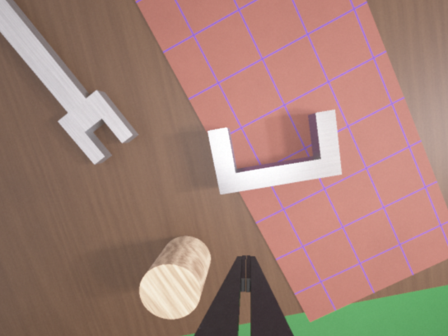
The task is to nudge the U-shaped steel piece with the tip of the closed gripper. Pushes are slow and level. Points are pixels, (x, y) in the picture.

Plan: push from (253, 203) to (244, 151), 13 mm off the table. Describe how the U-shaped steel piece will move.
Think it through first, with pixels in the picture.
In the picture, it goes mostly up.
The center of mass is at (275, 160).
The push's line passes left of the center of mass.
Pushing up, left of the center of mass, turns it clockwise.
Answer: It slides, and turns clockwise by about 30° (seen from above).
